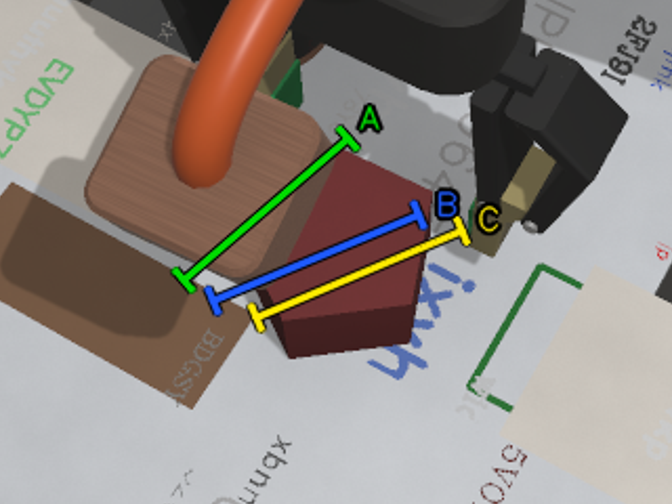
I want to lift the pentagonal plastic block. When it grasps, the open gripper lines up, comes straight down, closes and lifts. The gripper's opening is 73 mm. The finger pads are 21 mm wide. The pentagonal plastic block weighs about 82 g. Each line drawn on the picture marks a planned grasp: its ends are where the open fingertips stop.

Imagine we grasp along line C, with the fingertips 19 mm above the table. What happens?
It's held firmly, and lifts cleanly.
